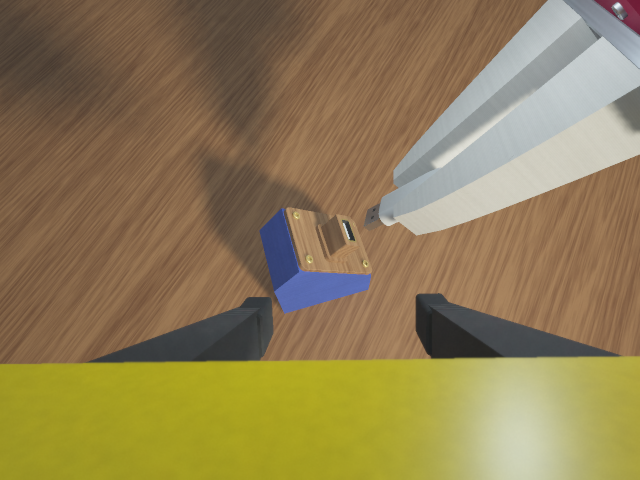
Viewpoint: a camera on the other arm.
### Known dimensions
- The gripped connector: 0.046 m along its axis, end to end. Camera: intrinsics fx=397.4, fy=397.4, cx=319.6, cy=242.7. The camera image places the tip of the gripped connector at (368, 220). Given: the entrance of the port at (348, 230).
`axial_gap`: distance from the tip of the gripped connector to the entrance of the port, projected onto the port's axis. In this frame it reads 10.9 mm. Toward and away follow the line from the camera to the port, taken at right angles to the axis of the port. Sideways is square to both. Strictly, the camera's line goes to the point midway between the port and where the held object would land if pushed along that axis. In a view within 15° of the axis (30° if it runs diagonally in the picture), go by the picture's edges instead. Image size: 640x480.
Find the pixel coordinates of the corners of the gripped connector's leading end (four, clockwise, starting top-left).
(367, 209), (372, 214), (369, 231), (363, 226)
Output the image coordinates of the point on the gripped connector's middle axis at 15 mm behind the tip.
(390, 209)
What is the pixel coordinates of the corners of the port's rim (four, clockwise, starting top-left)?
(341, 219), (348, 220), (355, 241), (348, 240)
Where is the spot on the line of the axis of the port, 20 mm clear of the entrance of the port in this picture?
(374, 209)
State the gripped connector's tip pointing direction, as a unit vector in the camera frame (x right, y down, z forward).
[-0.64, 0.33, 0.70]
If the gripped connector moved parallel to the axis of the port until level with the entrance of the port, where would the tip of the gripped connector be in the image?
(354, 231)
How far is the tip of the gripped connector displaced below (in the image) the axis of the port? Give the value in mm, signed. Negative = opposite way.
+2
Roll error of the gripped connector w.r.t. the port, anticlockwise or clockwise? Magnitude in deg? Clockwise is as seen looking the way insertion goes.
clockwise, 30°
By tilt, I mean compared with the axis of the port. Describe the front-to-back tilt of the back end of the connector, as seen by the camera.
Leaning toward the camera
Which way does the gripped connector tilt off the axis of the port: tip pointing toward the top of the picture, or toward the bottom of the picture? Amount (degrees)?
up, 9°
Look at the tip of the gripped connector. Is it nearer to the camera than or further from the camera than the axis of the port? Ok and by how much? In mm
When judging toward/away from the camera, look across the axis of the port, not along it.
further, 4 mm
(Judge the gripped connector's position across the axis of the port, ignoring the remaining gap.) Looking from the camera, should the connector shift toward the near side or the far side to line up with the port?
Near side
